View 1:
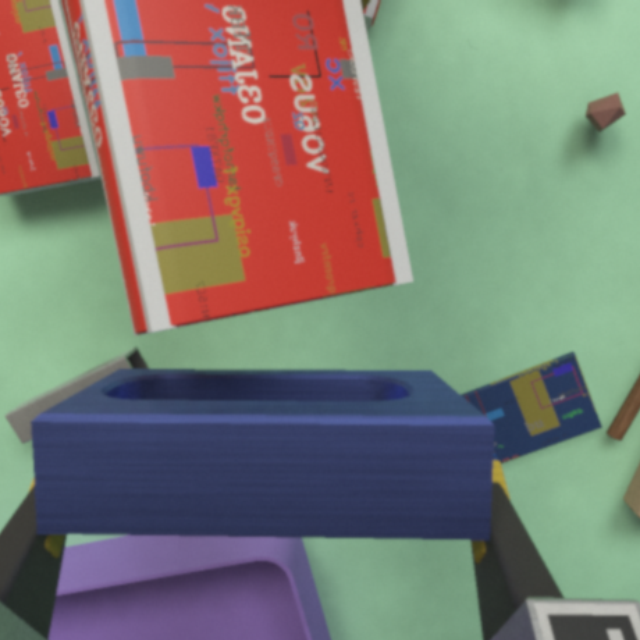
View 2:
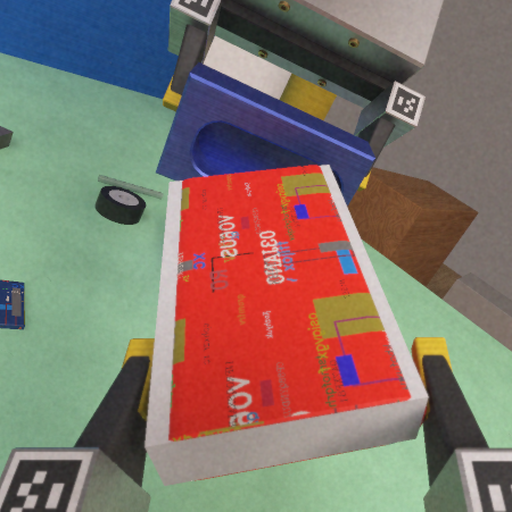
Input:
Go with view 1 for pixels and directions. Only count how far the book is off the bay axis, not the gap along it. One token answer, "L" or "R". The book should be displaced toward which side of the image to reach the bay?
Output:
L
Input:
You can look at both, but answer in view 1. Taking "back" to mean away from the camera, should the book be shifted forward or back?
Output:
forward
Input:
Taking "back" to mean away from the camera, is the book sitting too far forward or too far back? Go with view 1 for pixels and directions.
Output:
too far back
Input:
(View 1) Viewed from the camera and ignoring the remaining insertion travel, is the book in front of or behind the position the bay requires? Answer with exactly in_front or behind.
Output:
behind
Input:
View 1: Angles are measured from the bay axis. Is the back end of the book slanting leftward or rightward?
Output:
It slants leftward.
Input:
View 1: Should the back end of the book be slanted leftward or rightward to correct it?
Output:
It should be slanted rightward.
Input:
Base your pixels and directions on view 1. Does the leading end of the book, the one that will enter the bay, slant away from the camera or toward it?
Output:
toward
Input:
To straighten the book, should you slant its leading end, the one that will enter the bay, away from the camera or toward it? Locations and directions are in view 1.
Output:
away
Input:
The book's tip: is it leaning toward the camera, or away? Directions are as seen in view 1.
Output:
toward
